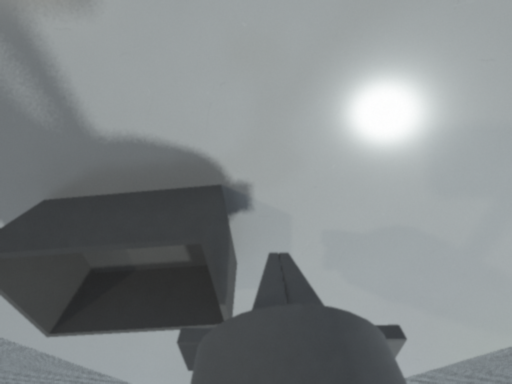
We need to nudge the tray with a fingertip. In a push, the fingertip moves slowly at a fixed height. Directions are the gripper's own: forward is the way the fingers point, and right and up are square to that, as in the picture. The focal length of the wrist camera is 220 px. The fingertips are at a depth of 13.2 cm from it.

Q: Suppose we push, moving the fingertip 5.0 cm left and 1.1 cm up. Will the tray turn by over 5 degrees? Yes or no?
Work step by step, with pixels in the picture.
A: The push goes from (278, 259) to (192, 248).
In the picture, it goes mostly left.
The center of mass is at (138, 254). Projected to the push's height, it's at (119, 285).
The push's line passes above the center of mass.
Pushing left, above the center of mass, turns it counterclockwise.
Answer: Yes
